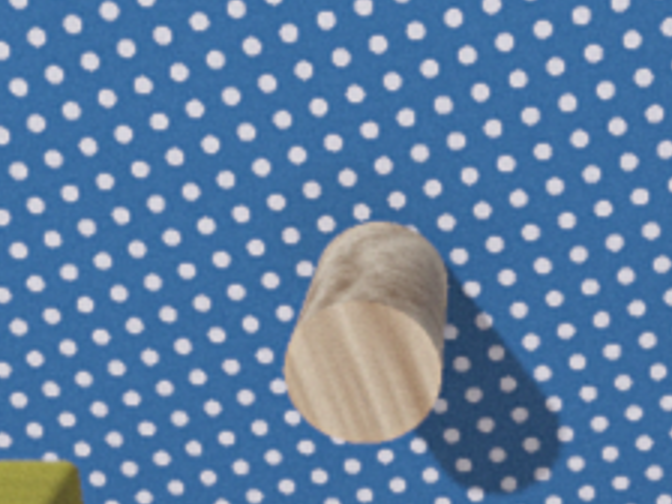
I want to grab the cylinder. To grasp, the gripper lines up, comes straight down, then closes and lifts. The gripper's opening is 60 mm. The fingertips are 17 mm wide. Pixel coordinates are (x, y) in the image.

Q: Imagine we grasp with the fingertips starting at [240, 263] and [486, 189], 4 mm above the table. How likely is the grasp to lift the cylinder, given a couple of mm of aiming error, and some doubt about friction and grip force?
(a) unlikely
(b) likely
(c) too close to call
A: c
